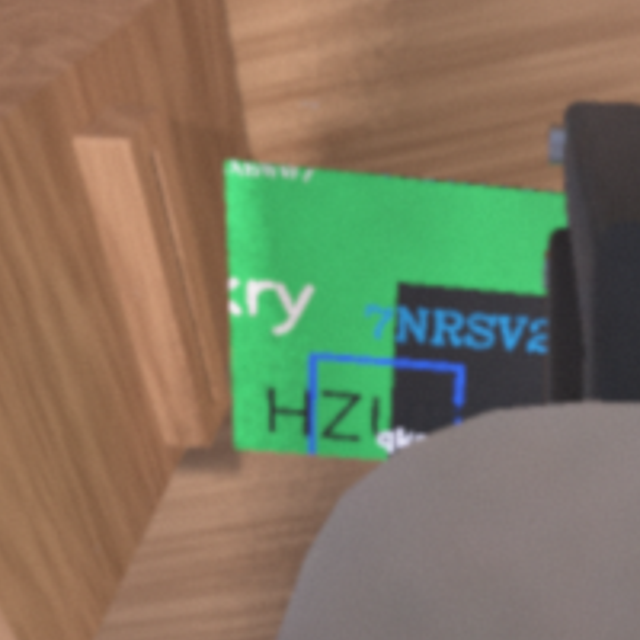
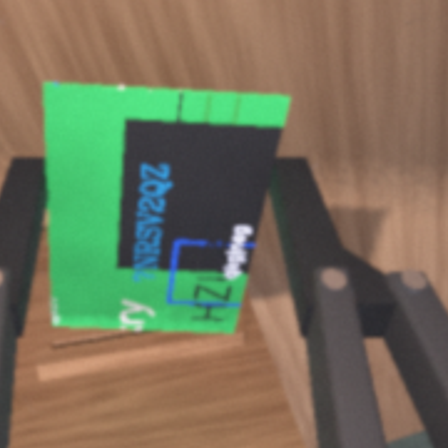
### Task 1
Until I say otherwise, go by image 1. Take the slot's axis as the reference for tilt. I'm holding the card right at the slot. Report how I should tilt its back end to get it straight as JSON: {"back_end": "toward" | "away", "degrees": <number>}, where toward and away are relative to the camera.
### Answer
{"back_end": "toward", "degrees": 3}

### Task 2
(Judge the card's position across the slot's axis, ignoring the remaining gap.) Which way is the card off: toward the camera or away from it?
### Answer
Toward the camera, 4.1 mm.

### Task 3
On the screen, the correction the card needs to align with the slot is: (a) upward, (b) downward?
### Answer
(a) upward

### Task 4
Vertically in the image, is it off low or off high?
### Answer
Low

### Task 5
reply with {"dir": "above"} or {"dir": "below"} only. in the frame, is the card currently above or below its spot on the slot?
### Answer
{"dir": "below"}

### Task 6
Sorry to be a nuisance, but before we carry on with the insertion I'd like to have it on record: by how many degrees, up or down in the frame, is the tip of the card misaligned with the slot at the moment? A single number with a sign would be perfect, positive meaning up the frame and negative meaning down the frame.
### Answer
+3°

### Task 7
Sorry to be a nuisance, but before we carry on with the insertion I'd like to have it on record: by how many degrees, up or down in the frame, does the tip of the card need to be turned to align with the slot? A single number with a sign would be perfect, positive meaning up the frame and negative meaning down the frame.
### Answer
-3°
